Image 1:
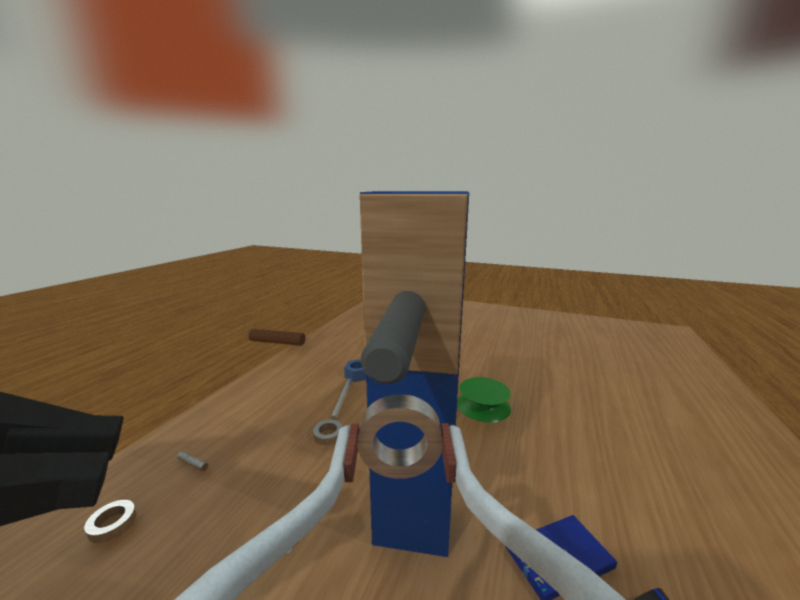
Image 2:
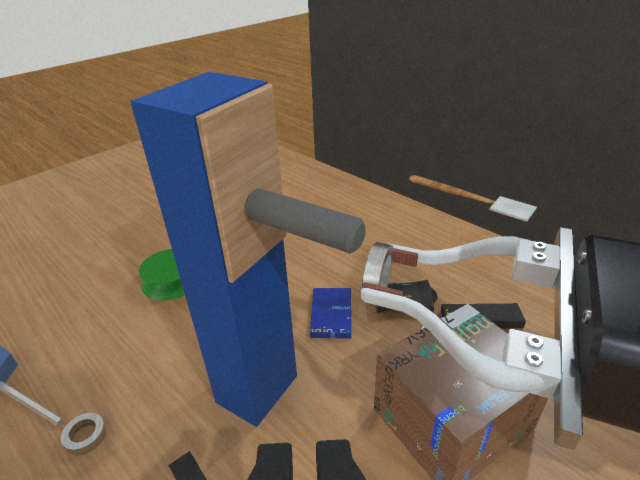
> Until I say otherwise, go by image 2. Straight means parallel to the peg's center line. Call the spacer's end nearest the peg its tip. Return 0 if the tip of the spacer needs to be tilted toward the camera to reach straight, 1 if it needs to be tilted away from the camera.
1

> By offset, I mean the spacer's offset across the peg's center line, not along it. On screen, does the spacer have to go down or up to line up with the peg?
Up

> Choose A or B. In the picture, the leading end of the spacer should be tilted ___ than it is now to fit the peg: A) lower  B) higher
B

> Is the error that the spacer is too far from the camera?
Yes

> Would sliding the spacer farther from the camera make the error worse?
Yes
